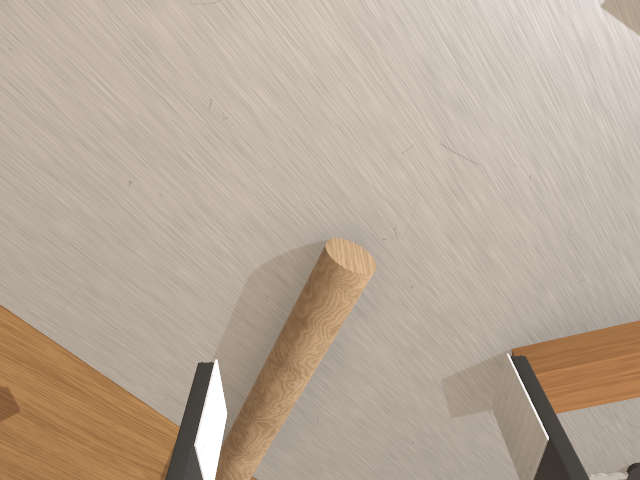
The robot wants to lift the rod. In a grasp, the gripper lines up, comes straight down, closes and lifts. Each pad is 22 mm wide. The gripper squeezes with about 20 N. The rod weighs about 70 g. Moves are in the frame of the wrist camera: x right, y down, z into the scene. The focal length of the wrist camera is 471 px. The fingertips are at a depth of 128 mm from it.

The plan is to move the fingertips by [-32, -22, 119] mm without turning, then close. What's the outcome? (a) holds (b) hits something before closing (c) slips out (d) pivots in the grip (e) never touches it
b
